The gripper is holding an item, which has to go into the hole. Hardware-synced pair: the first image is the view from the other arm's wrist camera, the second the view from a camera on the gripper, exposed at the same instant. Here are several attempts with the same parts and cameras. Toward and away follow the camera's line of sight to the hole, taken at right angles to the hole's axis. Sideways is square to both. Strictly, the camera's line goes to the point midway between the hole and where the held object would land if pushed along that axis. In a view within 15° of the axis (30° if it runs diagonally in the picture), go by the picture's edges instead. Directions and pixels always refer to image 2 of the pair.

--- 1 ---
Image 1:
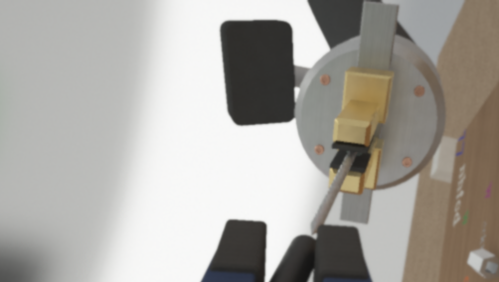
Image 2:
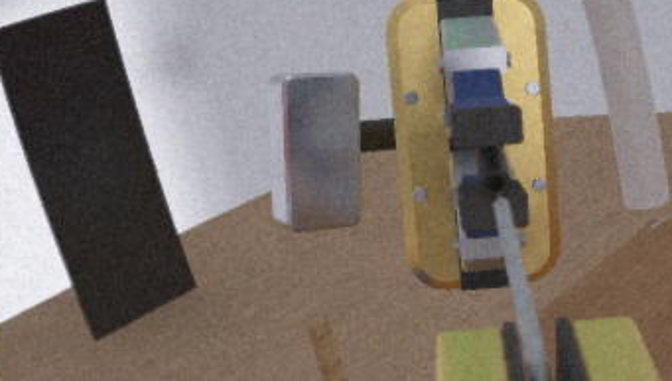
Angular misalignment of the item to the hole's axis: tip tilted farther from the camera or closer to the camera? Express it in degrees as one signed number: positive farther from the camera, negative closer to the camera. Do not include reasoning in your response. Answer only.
0

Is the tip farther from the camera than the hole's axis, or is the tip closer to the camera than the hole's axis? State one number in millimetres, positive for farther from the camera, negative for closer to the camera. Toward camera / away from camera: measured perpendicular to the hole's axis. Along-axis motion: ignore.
0.0

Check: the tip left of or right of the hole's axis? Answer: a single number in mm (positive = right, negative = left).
0.0
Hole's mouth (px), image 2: [496, 185]
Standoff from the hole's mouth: 7.3 mm

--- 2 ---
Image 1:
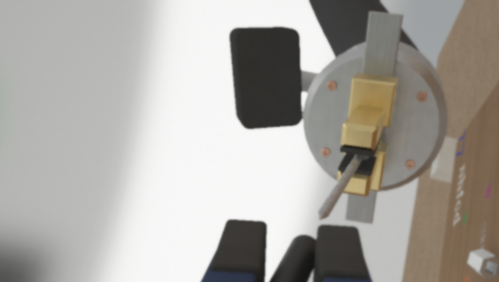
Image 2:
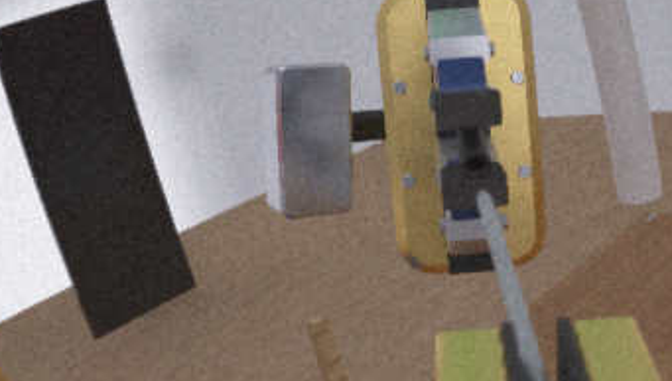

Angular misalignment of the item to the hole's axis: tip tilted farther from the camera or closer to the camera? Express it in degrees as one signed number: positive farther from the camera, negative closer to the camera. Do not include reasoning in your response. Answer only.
-2

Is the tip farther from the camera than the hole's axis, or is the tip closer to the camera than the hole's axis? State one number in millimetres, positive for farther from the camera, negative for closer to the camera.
0.1

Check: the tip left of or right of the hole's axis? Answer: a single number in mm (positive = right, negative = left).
0.2
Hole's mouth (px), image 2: [476, 165]
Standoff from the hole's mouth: 17.1 mm

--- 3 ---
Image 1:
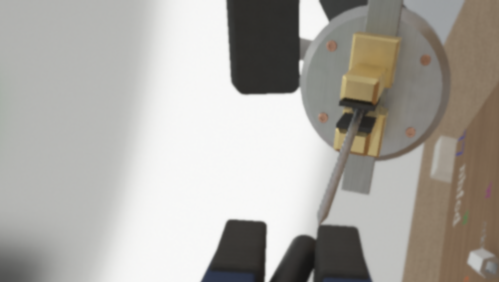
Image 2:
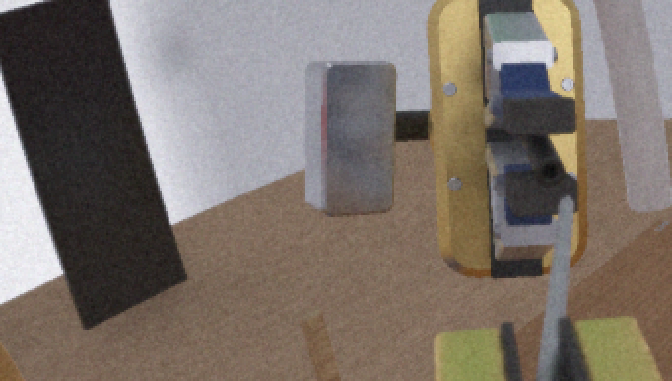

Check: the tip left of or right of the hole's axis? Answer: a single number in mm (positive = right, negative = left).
1.4
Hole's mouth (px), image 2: [550, 172]
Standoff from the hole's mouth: 16.1 mm

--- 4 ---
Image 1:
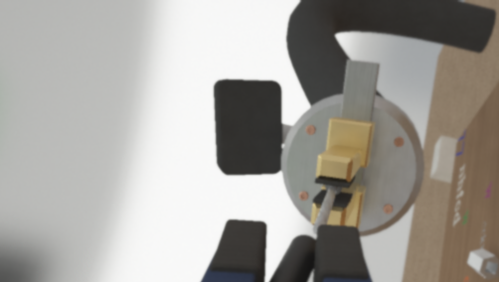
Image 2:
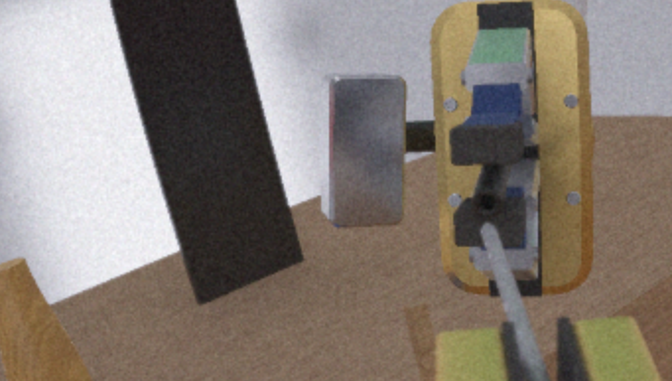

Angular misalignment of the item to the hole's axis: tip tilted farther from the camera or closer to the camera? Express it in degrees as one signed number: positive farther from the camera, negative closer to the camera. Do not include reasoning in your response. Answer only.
9

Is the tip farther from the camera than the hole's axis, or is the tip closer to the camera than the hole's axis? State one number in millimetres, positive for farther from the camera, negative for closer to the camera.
0.8

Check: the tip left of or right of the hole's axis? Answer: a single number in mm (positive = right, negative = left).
0.9
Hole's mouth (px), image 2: [487, 204]
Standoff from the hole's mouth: 9.0 mm

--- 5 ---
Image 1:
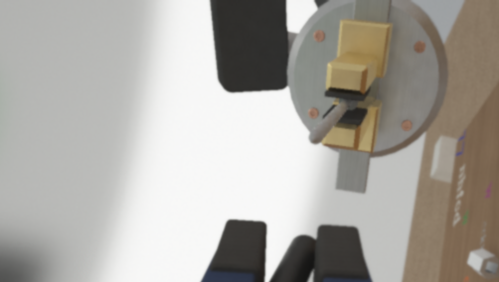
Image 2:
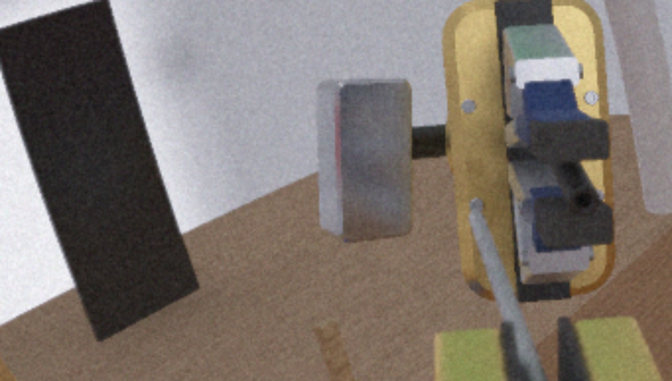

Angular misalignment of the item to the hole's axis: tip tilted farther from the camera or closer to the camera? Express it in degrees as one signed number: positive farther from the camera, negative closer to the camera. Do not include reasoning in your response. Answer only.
1

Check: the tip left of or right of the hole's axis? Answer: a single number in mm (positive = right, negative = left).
-24.2
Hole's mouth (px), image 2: [584, 202]
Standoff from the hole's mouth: 1.0 mm

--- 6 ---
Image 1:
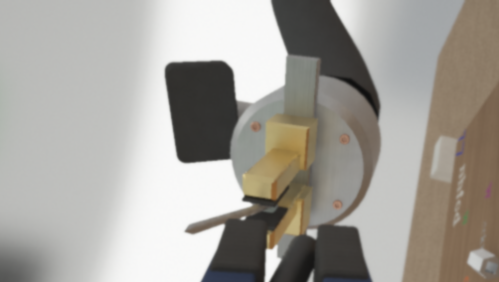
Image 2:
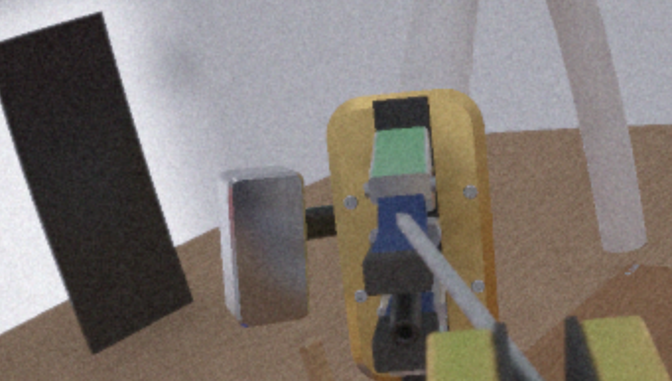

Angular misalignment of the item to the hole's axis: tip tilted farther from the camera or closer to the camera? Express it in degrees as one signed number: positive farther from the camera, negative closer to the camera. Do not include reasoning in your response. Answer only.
3

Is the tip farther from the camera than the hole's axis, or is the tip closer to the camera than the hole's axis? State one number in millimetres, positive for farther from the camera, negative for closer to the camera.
-31.2

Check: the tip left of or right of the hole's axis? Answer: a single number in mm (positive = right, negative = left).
-3.3
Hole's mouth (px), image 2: [404, 334]
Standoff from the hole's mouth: 1.4 mm
